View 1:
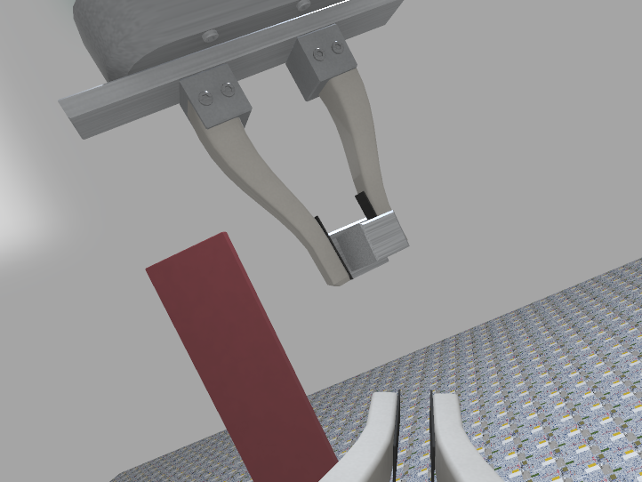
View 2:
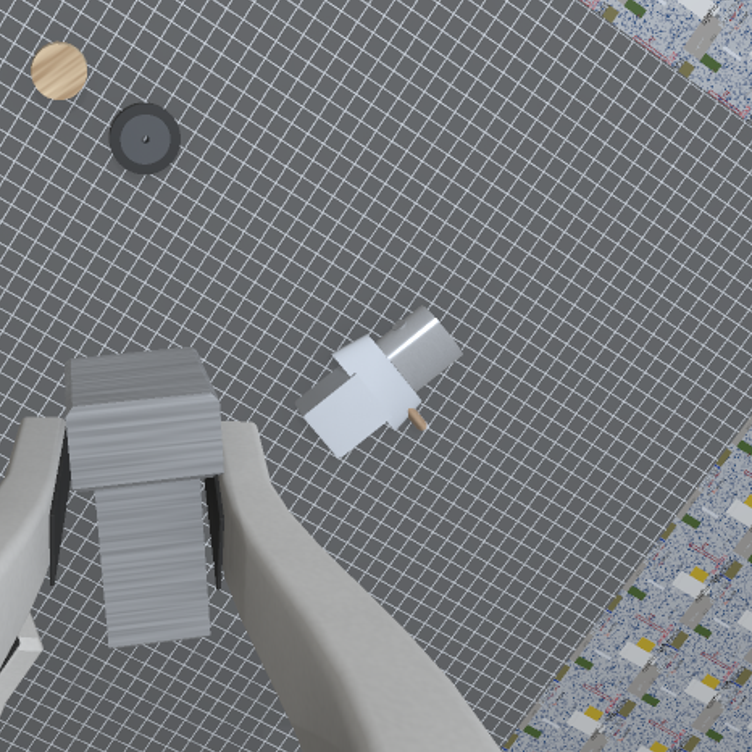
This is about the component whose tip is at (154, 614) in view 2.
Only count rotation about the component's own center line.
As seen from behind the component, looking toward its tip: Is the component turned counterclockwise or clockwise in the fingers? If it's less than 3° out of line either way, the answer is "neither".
Counterclockwise

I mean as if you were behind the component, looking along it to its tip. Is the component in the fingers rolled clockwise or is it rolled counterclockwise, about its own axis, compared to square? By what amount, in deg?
6° counterclockwise

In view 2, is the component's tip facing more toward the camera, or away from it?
Away

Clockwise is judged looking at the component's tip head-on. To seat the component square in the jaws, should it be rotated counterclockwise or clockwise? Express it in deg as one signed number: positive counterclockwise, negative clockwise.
6
